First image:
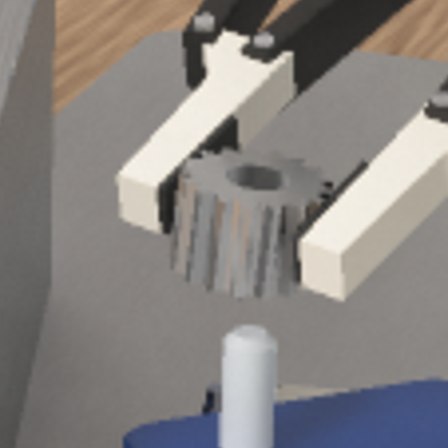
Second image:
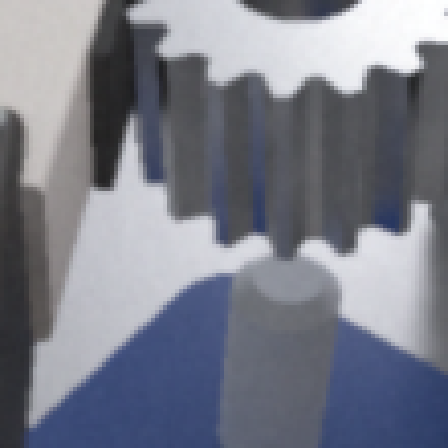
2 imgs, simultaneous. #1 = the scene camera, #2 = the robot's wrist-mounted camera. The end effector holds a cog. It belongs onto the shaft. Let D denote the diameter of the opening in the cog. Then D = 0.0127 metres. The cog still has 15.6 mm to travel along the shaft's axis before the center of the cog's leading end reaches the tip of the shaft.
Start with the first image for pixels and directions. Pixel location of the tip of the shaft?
[250, 332]

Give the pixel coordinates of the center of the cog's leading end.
[245, 266]

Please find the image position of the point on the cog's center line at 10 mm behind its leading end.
[251, 221]

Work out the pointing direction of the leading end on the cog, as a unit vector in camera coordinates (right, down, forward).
[-0.13, 0.94, 0.32]

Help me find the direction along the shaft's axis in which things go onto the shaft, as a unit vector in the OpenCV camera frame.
[-0.05, 0.95, 0.30]

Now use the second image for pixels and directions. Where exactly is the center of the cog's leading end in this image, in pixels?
[300, 139]

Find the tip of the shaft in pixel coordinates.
[288, 277]

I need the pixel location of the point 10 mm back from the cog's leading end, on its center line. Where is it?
[300, 59]

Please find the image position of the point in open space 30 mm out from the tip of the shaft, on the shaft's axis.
[317, 44]

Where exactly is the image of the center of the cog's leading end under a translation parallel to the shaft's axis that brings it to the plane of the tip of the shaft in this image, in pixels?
[286, 253]

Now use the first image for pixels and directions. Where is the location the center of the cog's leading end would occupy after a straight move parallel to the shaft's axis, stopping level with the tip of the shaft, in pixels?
[242, 337]

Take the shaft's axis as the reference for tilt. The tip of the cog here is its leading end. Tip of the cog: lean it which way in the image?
Right

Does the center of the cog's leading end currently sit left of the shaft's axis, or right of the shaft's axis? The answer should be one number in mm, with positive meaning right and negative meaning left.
-1.6

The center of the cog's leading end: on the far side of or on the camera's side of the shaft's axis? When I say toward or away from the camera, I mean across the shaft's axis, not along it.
camera's side

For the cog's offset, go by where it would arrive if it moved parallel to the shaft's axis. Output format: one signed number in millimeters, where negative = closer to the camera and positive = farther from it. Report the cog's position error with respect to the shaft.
-3.0

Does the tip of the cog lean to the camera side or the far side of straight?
It leans to the far side, by 2°.

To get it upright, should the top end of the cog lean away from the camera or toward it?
away

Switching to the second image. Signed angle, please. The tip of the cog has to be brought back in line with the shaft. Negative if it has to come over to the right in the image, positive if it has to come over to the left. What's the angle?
5°

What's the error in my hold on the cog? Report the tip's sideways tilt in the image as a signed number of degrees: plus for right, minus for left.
5°

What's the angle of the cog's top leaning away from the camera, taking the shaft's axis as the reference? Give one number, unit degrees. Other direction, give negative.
-1
